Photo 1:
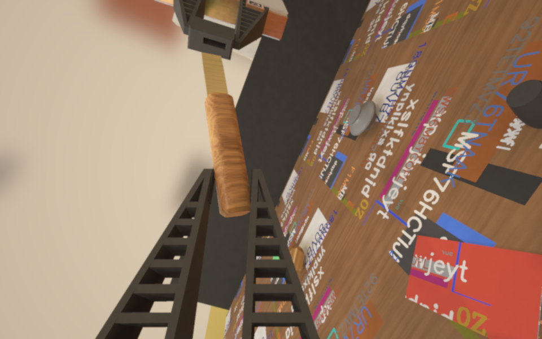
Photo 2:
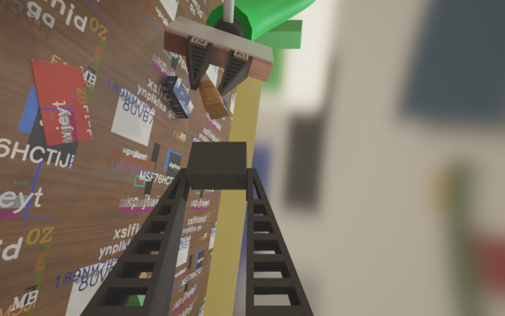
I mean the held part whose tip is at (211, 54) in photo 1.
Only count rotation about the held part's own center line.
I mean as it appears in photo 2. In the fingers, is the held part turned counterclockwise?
Yes

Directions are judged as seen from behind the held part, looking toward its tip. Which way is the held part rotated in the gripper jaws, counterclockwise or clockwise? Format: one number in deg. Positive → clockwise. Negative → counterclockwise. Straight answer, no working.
25

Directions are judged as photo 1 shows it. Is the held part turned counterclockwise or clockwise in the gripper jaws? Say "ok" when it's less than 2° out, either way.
Clockwise

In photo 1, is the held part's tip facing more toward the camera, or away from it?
Away
